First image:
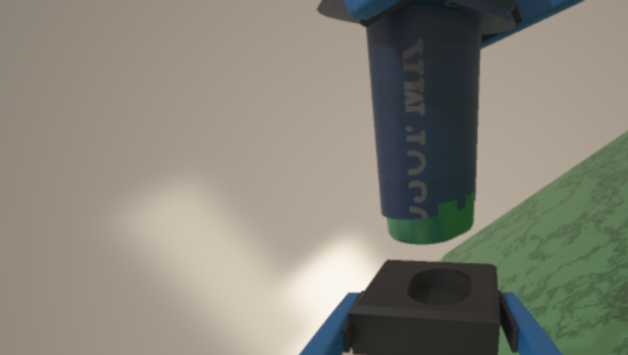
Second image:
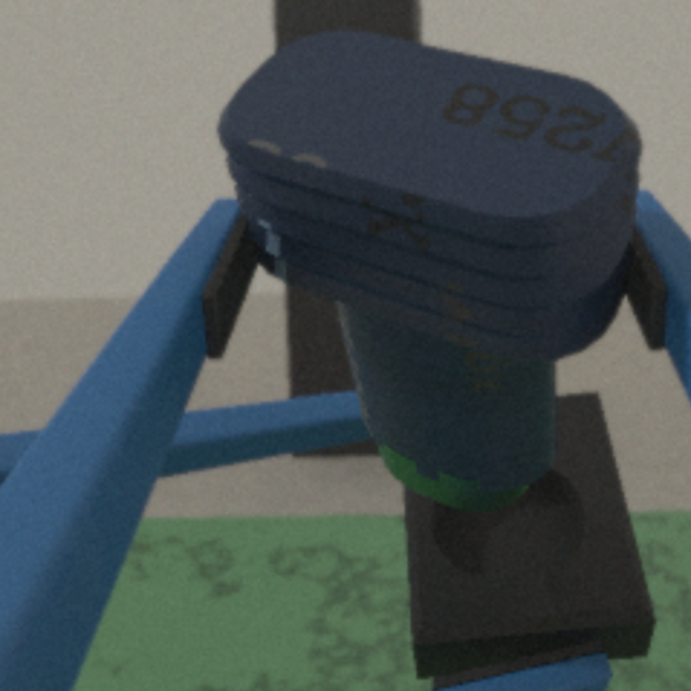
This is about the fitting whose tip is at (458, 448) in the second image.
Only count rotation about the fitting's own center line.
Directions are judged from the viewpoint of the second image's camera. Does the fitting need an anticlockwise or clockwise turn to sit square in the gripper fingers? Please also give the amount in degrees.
26.7° anticlockwise

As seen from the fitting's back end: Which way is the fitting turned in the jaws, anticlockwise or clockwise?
clockwise
